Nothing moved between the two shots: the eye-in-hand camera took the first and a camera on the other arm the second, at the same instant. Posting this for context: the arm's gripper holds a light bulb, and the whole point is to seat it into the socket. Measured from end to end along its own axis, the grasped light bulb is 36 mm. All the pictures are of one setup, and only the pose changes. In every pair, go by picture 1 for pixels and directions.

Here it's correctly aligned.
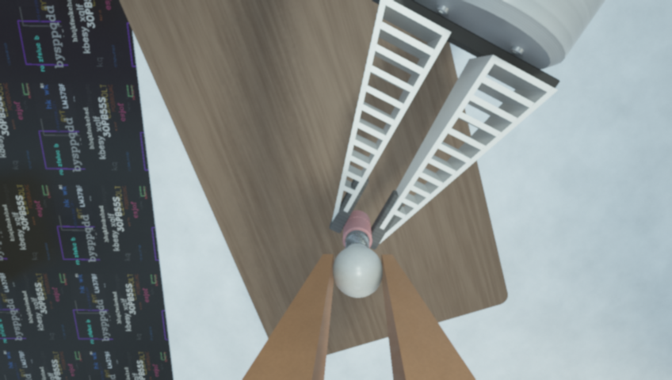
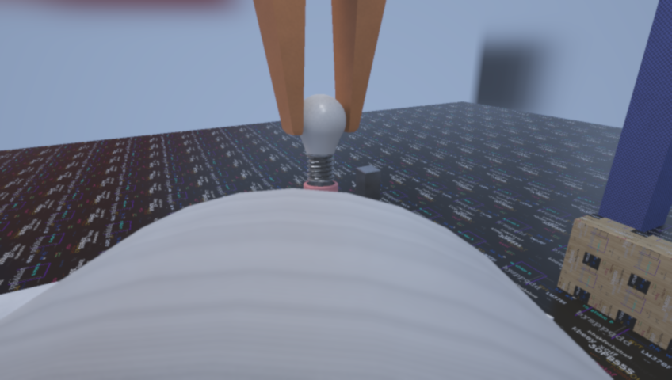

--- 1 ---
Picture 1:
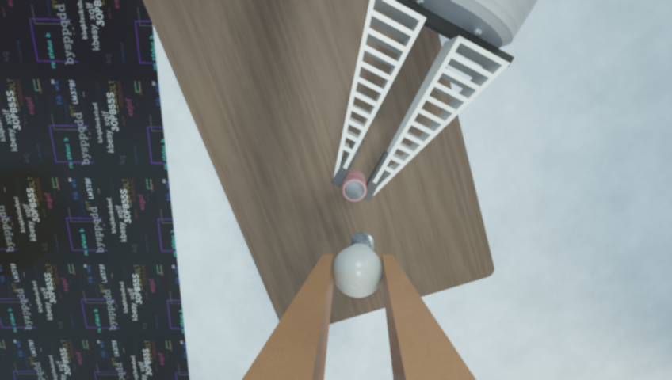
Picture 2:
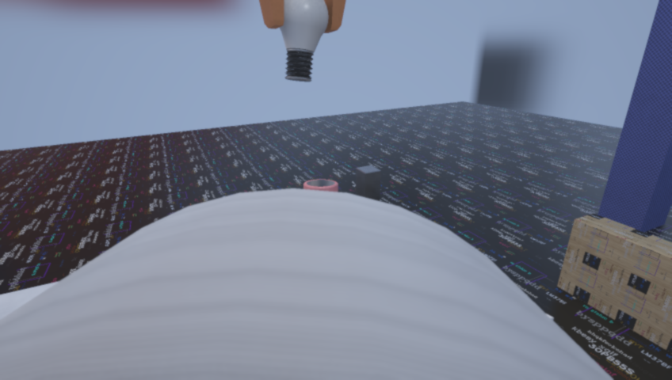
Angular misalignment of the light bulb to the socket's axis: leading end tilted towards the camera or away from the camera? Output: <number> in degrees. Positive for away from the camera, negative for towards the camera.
0
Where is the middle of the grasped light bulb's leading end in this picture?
[362, 242]
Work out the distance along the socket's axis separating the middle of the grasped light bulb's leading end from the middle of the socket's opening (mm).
43

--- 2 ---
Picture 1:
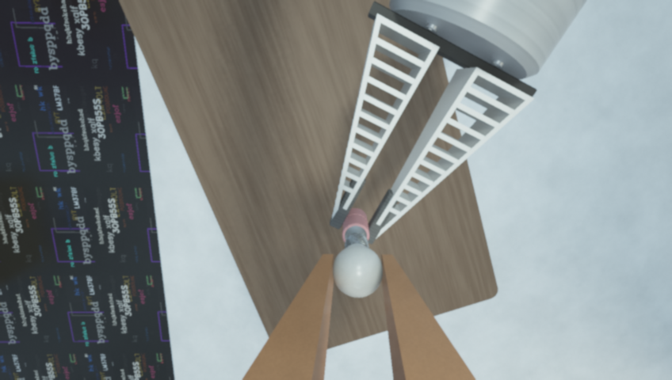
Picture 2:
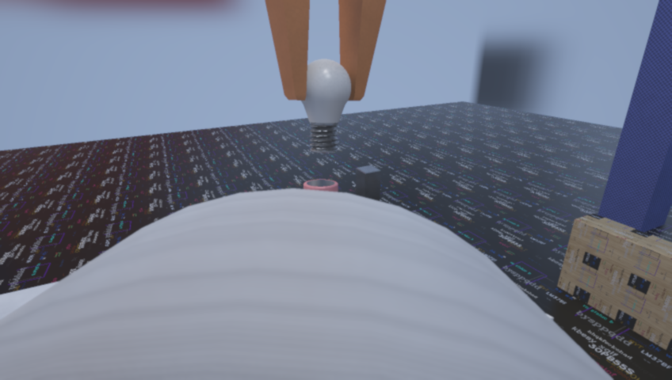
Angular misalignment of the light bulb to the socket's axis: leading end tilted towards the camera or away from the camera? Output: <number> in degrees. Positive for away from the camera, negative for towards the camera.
1
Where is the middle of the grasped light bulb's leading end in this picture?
[356, 242]
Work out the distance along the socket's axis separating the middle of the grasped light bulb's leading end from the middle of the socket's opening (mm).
15

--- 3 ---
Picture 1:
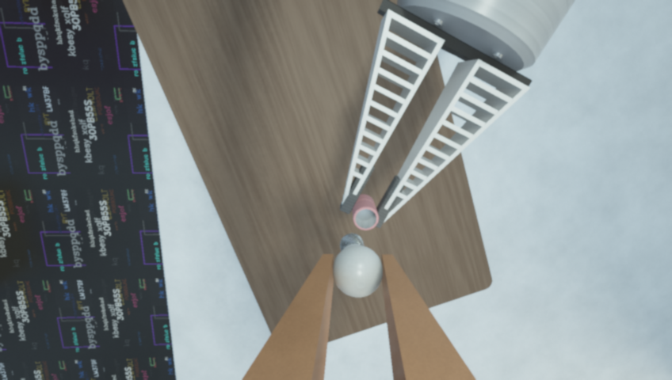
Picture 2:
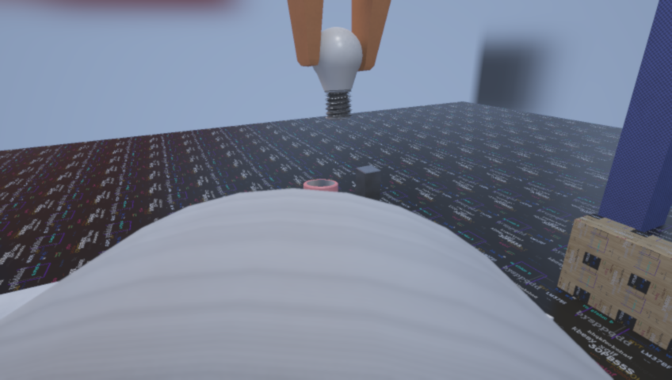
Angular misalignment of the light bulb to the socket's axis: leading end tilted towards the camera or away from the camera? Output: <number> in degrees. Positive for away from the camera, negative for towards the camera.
0
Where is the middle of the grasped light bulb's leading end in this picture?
[351, 243]
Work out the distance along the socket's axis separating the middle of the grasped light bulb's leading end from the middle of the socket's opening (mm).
27

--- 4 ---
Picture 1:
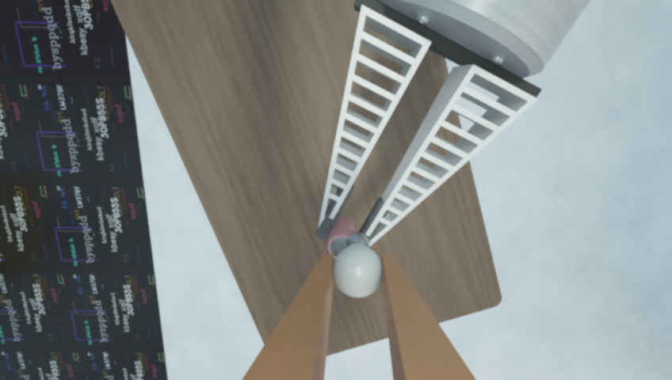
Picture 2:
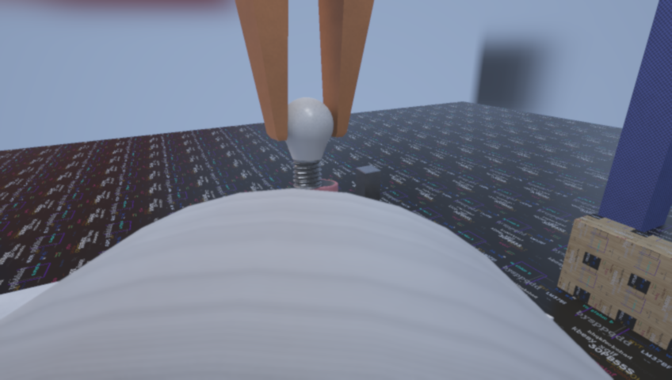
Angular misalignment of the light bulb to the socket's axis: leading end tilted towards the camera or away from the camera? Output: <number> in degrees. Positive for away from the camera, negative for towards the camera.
1
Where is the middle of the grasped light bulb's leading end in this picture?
[357, 242]
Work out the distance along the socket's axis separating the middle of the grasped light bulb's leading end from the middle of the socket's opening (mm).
0
